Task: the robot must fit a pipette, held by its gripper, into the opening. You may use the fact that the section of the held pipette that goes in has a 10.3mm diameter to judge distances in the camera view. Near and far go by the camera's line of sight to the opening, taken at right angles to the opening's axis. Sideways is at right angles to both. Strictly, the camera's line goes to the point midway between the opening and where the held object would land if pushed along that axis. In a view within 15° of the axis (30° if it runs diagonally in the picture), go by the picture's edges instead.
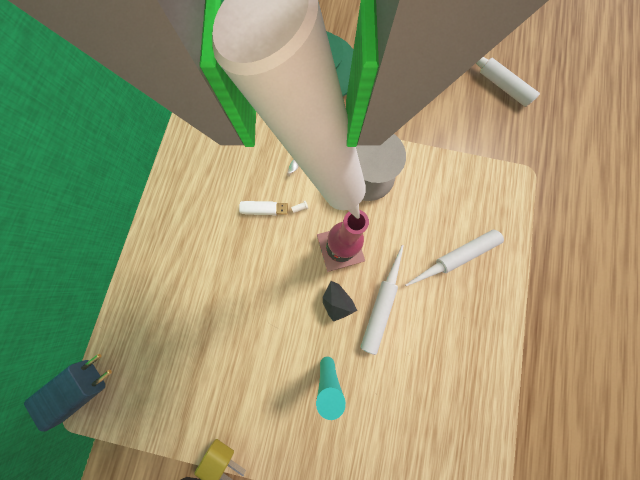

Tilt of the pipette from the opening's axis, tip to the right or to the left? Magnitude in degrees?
right, 13 degrees

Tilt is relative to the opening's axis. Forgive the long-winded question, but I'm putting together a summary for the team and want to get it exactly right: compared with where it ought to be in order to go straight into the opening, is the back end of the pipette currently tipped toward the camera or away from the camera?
Toward

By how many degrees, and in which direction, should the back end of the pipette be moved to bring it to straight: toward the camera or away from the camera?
8°, away from the camera

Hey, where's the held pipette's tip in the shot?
x=357, y=216

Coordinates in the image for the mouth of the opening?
x=356, y=221

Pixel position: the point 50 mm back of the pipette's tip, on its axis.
x=341, y=184

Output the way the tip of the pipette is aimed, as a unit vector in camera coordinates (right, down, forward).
[0.27, 0.16, 0.95]

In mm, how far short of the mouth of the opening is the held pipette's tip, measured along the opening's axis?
6.3 mm

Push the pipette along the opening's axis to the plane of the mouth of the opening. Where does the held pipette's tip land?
x=356, y=219

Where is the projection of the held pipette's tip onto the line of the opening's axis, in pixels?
x=357, y=218
